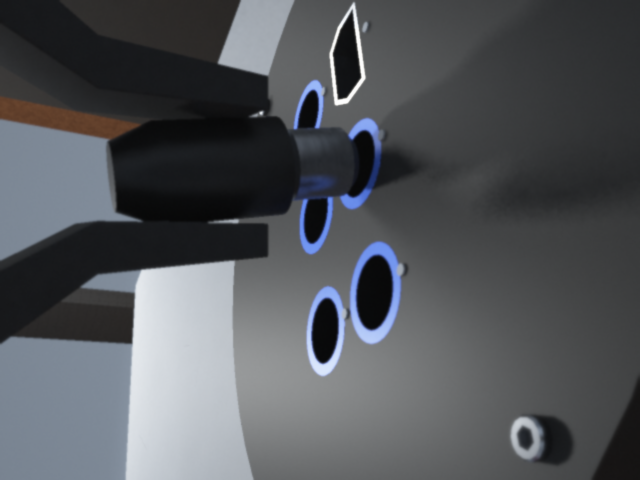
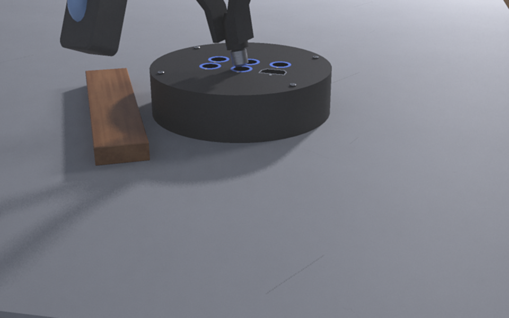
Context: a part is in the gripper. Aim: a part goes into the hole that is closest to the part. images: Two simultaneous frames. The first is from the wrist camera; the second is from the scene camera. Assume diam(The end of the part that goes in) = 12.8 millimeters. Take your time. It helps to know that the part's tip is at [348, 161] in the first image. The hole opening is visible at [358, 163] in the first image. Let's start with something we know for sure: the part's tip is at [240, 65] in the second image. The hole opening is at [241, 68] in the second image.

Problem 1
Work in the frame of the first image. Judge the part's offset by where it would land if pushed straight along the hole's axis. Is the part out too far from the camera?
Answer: No
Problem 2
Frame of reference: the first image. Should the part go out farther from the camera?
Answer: Yes
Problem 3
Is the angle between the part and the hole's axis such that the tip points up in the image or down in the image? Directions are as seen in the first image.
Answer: up
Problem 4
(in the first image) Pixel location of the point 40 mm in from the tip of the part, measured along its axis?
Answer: [125, 176]
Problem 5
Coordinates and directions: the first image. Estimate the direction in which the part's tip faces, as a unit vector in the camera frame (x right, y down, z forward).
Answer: [0.92, -0.11, 0.38]
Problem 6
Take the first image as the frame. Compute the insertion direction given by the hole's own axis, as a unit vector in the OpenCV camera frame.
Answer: [0.91, 0.13, 0.40]
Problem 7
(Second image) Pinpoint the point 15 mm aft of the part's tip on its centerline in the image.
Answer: [237, 46]
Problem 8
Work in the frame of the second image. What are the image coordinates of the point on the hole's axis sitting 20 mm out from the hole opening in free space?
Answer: [241, 44]
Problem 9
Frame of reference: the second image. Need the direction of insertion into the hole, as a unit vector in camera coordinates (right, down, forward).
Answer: [0.00, 0.92, 0.40]
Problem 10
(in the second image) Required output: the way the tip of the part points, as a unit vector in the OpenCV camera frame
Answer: [0.16, 0.96, 0.23]
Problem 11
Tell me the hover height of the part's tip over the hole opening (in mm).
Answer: 3 mm
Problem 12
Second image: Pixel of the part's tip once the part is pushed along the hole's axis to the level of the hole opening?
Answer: [240, 69]
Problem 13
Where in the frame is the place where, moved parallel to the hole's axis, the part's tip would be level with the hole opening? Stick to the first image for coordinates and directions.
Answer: [360, 163]
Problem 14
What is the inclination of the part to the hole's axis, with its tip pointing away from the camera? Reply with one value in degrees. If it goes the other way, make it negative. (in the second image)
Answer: -10
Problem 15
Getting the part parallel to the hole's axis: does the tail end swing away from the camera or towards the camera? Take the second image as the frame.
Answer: towards
